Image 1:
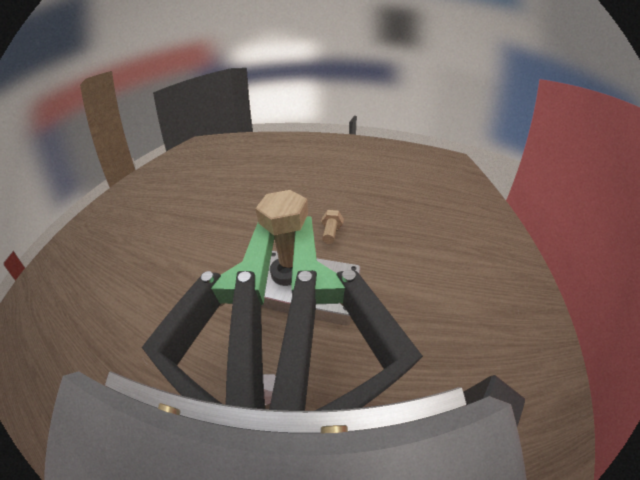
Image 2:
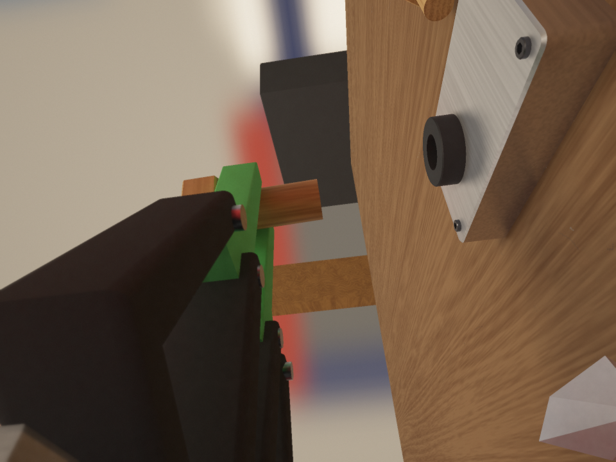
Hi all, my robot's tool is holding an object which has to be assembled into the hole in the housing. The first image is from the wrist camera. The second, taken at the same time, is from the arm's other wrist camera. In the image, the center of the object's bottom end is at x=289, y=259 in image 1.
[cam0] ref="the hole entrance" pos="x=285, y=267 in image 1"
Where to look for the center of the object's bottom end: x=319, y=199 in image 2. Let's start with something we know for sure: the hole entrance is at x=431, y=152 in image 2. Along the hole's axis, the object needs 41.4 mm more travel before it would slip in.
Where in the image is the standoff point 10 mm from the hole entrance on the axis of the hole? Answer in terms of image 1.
x=283, y=258
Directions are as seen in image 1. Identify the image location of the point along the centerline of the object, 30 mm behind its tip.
x=283, y=215
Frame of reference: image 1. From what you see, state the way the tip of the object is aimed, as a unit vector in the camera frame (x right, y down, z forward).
[0.01, 0.73, 0.68]
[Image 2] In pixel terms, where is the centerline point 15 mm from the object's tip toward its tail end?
x=268, y=207
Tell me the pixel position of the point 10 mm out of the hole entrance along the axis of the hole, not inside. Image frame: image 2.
x=403, y=156
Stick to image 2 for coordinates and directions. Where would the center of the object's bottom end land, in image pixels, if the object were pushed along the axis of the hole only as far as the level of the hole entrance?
x=466, y=180
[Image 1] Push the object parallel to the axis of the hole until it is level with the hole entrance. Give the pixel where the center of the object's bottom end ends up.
x=295, y=302
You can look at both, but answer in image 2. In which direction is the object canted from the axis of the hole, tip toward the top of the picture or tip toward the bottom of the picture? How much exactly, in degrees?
Up, 1.4°
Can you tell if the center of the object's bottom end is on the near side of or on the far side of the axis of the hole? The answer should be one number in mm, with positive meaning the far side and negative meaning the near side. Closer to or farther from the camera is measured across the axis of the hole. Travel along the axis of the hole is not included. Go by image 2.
-32.5
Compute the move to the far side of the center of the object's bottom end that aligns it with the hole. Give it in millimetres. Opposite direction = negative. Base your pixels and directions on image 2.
32.5
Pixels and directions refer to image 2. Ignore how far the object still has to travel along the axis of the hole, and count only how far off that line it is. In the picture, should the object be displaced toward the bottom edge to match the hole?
No
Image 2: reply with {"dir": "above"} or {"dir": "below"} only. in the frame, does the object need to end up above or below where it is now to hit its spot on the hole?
{"dir": "above"}
